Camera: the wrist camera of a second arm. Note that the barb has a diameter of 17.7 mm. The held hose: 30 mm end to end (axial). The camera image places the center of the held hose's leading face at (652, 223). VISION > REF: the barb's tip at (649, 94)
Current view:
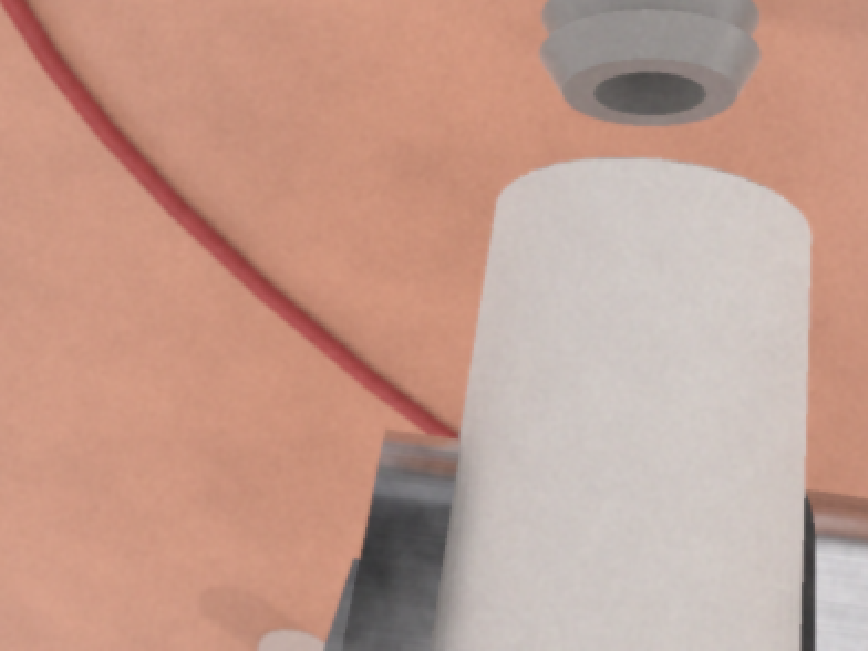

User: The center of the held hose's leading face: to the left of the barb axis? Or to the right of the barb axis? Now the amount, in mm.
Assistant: 0.3 mm right

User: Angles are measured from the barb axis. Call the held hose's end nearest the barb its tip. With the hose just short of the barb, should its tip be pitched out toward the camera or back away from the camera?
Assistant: Out toward the camera

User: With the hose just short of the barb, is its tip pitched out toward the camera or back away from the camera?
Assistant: Back away from the camera

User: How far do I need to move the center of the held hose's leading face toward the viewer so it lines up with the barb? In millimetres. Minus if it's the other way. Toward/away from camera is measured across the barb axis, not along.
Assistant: -2.0

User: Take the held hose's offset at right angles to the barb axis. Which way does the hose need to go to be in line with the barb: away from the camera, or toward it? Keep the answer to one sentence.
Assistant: It needs to go away from the camera.

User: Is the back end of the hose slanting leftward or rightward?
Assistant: It slants leftward.

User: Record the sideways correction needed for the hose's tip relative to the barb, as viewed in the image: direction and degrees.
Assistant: Left, 5°
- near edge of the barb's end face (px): (649, 58)
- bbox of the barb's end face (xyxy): [562, 58, 737, 126]
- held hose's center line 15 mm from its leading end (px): (633, 429)
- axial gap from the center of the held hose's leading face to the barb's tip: 11.1 mm
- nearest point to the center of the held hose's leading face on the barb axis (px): (648, 231)
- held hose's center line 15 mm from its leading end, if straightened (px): (651, 434)
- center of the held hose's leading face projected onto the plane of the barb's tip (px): (653, 84)
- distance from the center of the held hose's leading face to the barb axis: 2.0 mm
